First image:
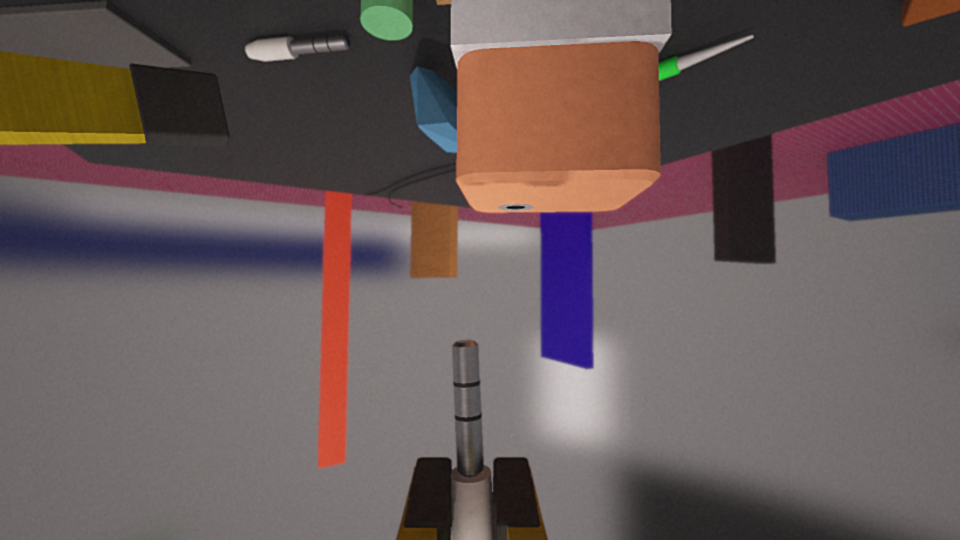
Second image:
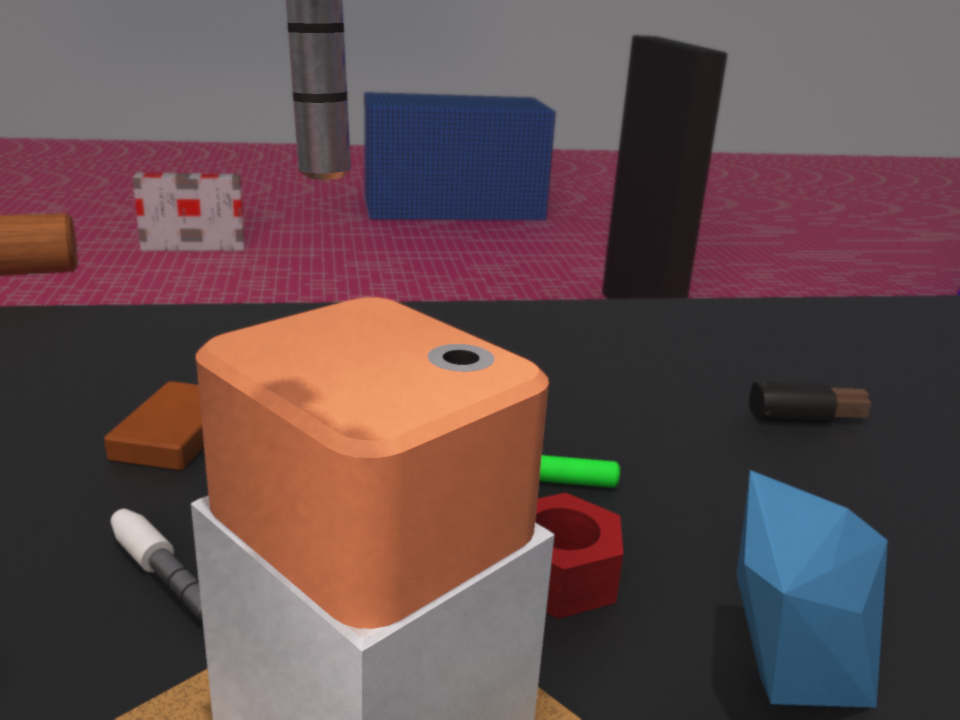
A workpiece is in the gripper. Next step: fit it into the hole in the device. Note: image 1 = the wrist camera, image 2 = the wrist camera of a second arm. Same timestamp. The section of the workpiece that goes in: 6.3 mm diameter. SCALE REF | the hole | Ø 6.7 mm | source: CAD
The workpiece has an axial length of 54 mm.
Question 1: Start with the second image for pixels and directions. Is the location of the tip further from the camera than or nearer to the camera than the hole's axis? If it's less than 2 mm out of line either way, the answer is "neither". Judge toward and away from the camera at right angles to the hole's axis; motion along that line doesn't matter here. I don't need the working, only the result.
nearer

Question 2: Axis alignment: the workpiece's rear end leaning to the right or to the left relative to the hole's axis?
left

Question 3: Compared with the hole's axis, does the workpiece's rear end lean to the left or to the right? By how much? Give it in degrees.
3 deg left
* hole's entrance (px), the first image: (515, 207)
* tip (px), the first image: (465, 341)
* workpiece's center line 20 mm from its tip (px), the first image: (468, 428)
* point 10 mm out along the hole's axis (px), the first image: (515, 236)
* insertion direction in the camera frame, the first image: [0.01, -1.00, 0.05]
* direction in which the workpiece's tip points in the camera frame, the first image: [-0.05, -1.00, 0.07]
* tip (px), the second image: (325, 176)
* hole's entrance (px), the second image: (461, 357)
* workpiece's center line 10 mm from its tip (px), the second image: (319, 90)
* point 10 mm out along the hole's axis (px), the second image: (463, 304)
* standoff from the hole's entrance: 39 mm
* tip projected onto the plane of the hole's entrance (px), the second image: (331, 452)
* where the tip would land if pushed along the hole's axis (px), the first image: (466, 177)

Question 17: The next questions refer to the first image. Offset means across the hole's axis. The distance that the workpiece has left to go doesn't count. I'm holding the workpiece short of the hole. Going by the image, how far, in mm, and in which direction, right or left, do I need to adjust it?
14 mm, right

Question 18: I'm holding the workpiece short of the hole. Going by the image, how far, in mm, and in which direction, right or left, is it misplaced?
14 mm, left

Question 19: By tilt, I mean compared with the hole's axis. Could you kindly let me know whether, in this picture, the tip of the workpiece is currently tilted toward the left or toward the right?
The tip is tilted toward the left.

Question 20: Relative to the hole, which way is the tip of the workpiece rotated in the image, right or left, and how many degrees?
Left, 3 degrees
